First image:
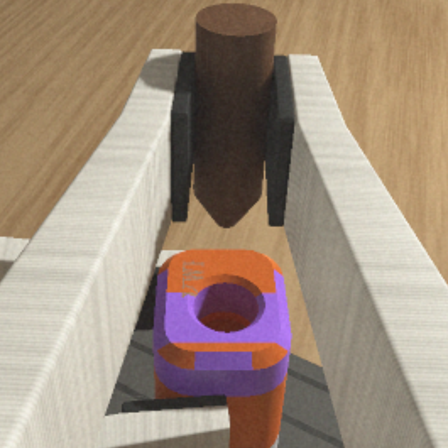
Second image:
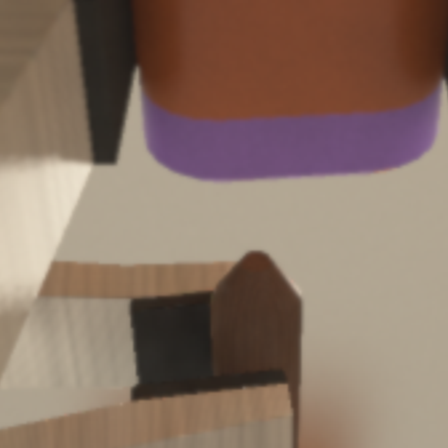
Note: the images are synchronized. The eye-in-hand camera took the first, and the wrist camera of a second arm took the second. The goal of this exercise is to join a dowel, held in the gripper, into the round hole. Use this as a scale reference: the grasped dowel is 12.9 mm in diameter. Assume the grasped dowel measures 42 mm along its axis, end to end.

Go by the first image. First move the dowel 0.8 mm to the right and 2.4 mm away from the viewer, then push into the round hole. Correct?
Yes. It's already straight, so go ahead.
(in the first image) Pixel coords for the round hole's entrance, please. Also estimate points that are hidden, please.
(226,302)
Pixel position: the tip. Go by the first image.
(226,220)
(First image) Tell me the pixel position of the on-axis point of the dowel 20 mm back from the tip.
(230,134)
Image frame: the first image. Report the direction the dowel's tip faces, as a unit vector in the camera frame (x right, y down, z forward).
[-0.04, 0.84, 0.54]
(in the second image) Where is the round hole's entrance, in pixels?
(271,109)
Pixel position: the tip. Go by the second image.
(256,261)
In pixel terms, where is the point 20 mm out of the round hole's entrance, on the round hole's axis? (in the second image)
(272,229)
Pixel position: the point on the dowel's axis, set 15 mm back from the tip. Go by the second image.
(256,336)
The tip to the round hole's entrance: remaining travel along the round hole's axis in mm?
24.8 mm
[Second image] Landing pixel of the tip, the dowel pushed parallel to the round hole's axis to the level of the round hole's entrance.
(253,115)
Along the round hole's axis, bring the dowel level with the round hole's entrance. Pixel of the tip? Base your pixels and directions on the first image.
(221,310)
